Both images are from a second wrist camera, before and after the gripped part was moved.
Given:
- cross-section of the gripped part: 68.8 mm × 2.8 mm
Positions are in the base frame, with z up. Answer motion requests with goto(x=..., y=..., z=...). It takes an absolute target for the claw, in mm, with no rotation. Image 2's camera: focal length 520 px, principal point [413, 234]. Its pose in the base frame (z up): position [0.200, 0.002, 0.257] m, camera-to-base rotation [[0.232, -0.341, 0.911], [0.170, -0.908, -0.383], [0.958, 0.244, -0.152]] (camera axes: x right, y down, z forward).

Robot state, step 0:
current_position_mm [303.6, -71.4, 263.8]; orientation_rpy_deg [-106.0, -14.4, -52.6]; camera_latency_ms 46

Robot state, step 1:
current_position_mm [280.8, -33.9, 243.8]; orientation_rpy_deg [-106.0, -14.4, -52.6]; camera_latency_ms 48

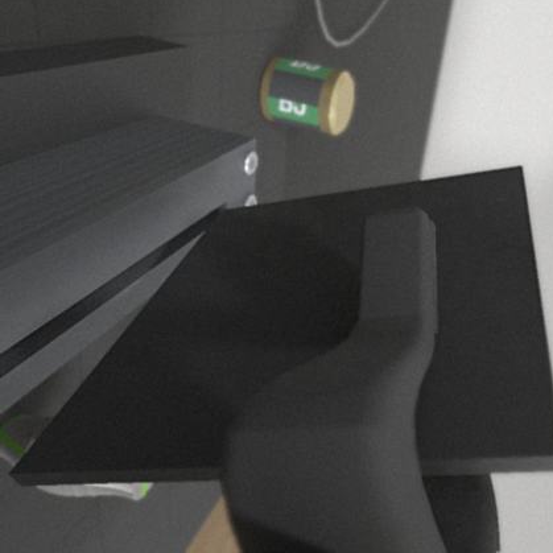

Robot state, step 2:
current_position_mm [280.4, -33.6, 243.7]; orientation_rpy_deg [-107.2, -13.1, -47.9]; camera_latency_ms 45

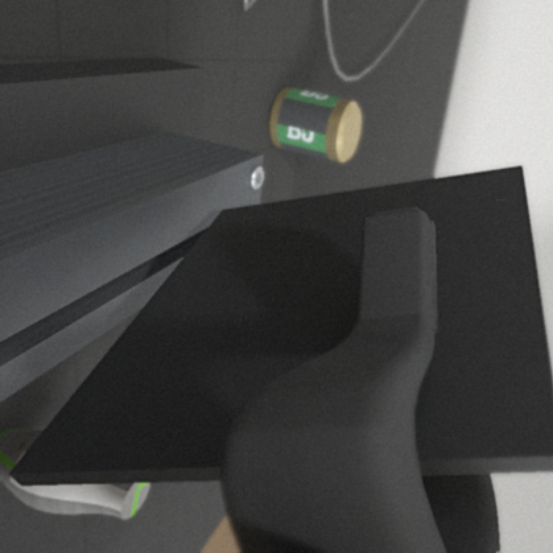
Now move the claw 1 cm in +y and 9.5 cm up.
goto(x=280.4, y=-23.6, z=338.7)
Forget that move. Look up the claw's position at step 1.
[280.8, -33.9, 243.8]
